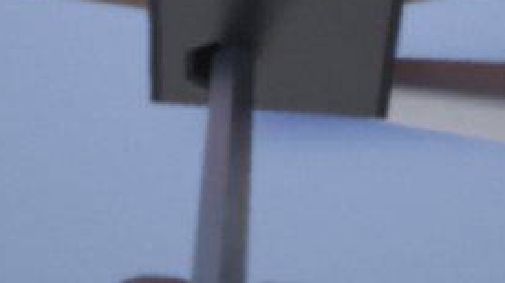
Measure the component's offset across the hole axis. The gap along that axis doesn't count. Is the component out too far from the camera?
No
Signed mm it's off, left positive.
-2 mm
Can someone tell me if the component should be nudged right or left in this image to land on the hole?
It should be nudged left.
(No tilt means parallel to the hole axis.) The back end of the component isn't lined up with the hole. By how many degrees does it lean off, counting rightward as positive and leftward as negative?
+4°
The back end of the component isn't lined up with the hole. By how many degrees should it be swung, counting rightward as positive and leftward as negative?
-4°
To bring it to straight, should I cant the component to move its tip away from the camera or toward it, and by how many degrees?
Tip away from the camera, 7°
